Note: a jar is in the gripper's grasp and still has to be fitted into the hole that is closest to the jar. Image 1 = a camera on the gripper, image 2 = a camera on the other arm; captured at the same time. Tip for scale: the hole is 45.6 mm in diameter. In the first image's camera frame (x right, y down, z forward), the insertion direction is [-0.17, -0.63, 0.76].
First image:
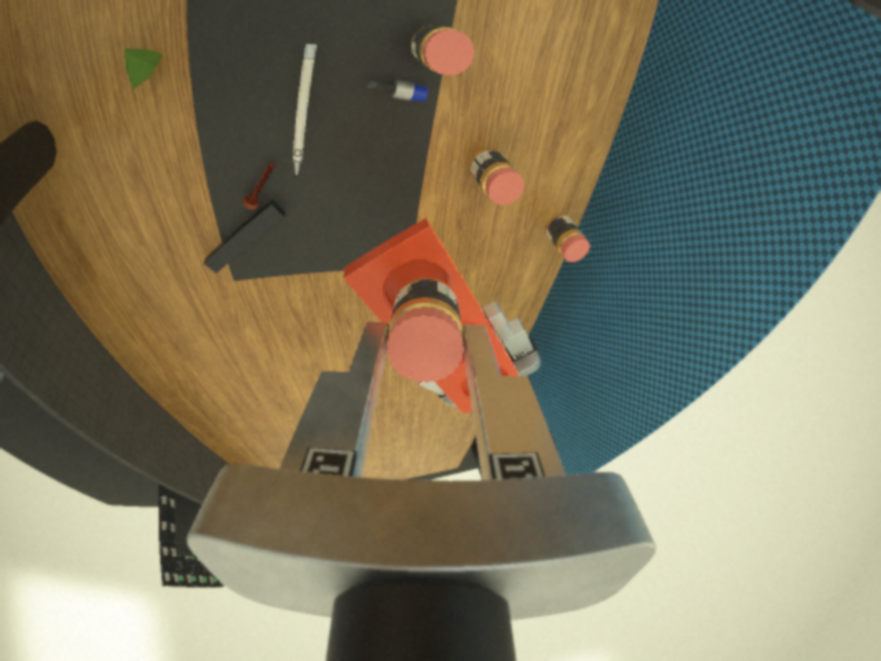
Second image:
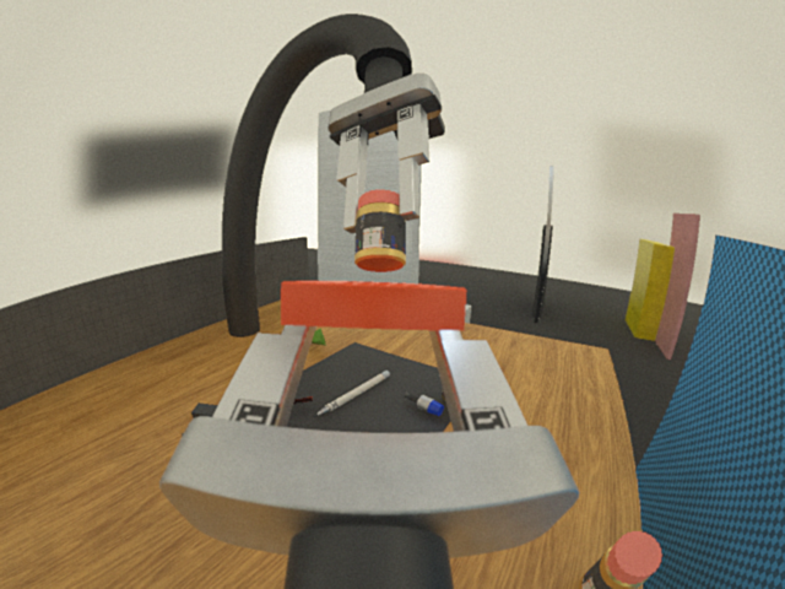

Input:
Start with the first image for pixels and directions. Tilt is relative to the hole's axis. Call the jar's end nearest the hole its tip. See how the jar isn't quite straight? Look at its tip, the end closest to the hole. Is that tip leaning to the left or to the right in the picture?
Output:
Right
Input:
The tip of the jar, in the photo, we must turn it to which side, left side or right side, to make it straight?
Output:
left
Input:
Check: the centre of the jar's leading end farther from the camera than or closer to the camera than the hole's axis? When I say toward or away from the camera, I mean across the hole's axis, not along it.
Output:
farther
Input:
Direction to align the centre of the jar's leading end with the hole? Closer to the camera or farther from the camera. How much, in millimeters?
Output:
closer, 5.4 mm
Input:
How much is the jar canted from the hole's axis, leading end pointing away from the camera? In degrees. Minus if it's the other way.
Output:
14.1
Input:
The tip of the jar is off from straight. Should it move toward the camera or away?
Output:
toward
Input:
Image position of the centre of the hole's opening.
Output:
(417, 290)
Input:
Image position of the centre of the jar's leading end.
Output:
(426, 306)
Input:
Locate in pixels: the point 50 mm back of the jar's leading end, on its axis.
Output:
(425, 340)
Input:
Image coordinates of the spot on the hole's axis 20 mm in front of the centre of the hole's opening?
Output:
(420, 306)
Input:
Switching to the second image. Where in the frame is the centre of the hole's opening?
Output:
(377, 282)
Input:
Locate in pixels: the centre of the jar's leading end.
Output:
(380, 265)
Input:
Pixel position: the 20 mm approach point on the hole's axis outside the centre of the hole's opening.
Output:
(378, 258)
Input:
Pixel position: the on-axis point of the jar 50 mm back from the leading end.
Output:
(381, 212)
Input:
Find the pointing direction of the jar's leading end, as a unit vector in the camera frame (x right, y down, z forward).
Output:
[0.00, 0.98, -0.22]
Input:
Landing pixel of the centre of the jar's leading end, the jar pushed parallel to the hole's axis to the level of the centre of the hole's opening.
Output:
(379, 282)
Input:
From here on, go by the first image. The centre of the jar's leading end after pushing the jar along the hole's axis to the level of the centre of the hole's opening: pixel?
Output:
(423, 295)
